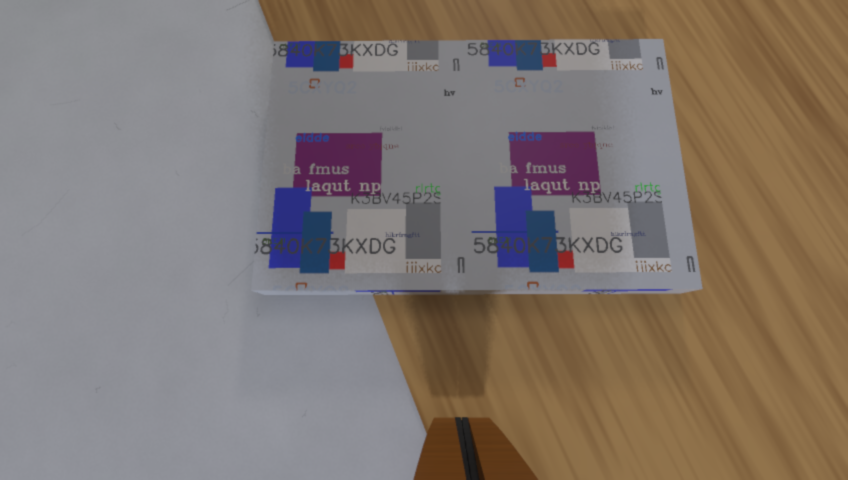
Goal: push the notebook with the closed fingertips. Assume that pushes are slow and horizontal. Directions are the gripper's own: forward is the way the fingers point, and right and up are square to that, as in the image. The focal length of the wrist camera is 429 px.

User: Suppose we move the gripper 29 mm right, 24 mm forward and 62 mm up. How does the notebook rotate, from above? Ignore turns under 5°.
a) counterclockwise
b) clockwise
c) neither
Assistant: a

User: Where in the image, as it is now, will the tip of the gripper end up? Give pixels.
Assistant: [544, 206]

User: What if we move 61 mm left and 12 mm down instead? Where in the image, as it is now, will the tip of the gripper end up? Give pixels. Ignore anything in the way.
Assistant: [253, 462]
